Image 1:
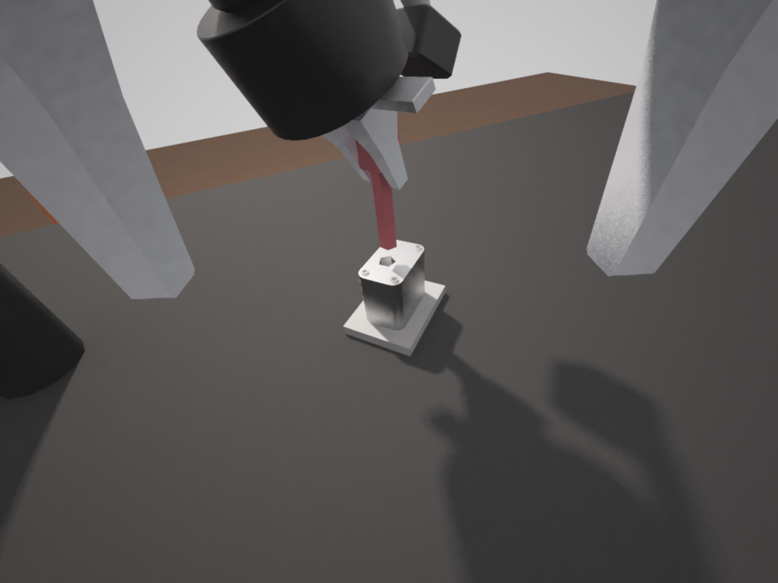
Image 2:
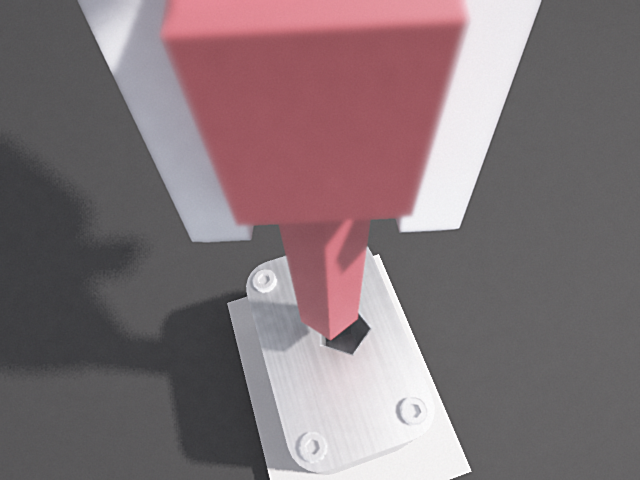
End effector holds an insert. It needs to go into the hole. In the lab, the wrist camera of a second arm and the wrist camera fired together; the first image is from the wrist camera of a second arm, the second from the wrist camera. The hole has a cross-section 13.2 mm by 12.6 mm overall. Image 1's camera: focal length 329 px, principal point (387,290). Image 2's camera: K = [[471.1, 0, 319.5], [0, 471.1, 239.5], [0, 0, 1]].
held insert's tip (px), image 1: (388,245)
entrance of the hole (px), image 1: (387,261)
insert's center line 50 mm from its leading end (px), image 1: (381,179)
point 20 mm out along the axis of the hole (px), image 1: (384,239)
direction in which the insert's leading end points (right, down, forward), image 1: [0.09, 0.76, 0.64]
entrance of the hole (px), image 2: (343,328)
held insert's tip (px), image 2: (328,311)
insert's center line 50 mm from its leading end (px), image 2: (323,192)
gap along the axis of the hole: 15.1 mm
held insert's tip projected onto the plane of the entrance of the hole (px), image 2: (331,331)
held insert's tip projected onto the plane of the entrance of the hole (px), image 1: (390,262)

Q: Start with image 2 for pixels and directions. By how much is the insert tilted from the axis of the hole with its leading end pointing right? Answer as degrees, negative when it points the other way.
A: -1

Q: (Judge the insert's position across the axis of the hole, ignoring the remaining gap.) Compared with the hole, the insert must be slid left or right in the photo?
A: Right

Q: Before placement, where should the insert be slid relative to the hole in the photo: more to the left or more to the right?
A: It should be slid more to the right.

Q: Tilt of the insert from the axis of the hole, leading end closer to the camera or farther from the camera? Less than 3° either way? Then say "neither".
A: neither

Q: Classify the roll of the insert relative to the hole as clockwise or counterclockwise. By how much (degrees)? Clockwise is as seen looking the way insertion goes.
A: clockwise, 16°
